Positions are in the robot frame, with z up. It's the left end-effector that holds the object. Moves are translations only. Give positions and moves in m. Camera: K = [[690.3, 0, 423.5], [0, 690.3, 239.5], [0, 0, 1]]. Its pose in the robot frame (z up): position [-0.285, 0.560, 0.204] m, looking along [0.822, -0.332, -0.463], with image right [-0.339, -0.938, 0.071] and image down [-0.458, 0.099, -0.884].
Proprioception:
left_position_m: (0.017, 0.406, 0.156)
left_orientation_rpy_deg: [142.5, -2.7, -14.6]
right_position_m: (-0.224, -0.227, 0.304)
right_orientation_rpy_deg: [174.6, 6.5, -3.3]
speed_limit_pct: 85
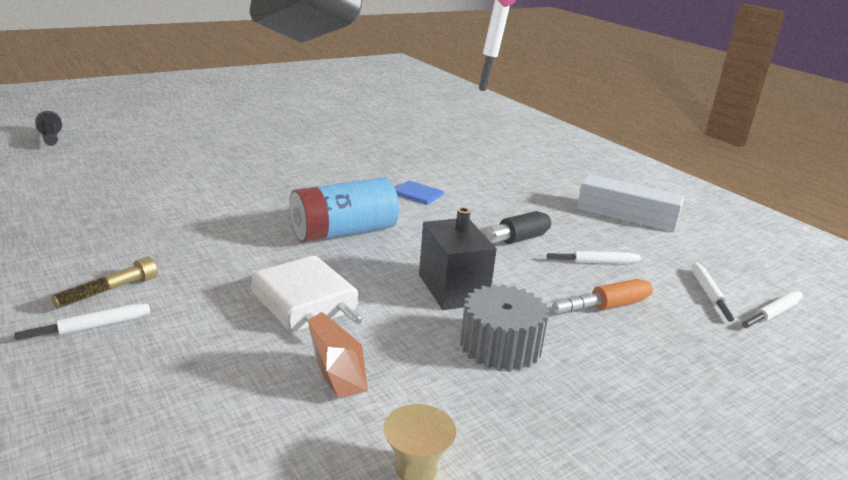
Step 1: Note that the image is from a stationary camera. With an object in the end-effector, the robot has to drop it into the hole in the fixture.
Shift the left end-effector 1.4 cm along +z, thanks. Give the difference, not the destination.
(0.000, 0.000, 0.014)
